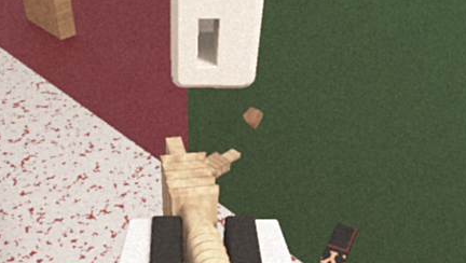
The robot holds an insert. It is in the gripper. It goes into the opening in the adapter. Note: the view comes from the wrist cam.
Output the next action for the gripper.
Tilt the insert's rear end 8° left and 9° away from the camera, pivoting on its tip. Shift the insert 9.2 mm right and 29.2 mm towards the camera. Then slide it straight in.

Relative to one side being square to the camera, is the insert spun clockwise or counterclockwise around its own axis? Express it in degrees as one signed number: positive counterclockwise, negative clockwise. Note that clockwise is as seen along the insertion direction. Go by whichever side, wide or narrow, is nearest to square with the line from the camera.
-13

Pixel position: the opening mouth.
(207, 43)

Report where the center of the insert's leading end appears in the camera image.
(173, 154)

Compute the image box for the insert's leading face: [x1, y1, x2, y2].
[166, 137, 180, 171]

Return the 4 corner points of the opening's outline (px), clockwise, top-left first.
(198, 19), (219, 19), (216, 66), (196, 66)

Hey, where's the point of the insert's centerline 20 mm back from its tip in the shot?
(184, 193)

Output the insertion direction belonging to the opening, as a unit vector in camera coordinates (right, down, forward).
[-0.01, -0.73, 0.69]

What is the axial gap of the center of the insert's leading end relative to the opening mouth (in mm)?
3.5

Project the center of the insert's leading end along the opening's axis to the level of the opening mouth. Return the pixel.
(173, 147)

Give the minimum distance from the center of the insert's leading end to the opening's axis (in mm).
30.6
